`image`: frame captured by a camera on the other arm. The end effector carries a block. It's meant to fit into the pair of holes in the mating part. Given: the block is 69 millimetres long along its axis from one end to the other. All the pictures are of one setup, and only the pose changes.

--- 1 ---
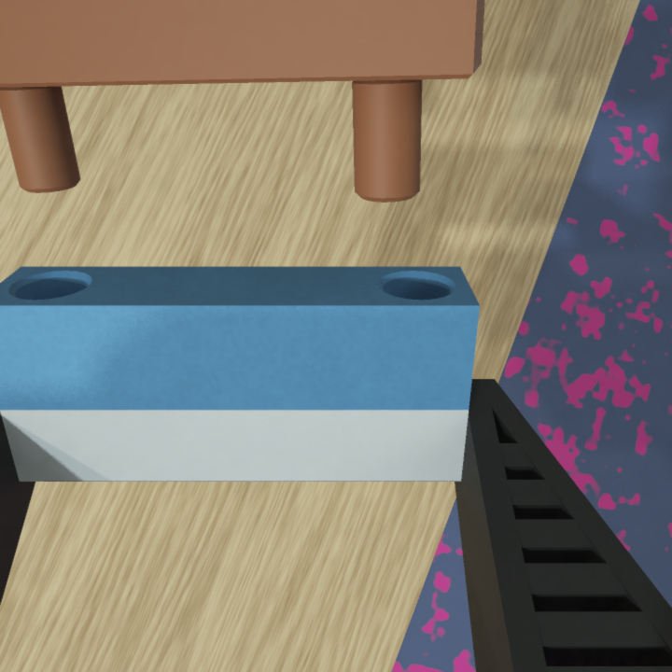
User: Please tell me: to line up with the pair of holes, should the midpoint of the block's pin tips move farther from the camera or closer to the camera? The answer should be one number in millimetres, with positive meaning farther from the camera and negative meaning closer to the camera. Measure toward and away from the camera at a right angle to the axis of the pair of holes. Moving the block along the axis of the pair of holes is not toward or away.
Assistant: -6

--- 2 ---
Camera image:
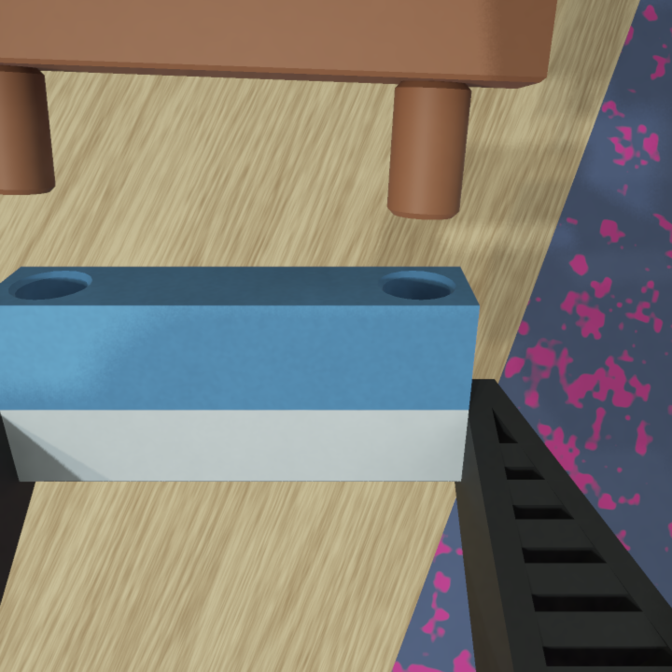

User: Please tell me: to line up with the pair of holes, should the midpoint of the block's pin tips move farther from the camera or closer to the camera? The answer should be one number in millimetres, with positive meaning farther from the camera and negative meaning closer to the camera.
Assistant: 4

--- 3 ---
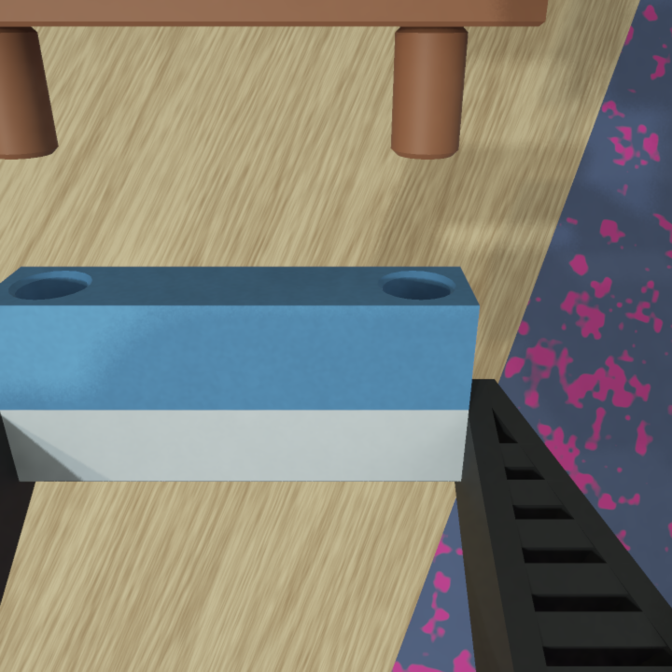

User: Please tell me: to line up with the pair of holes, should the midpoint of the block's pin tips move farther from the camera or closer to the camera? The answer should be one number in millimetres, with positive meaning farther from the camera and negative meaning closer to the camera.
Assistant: 0
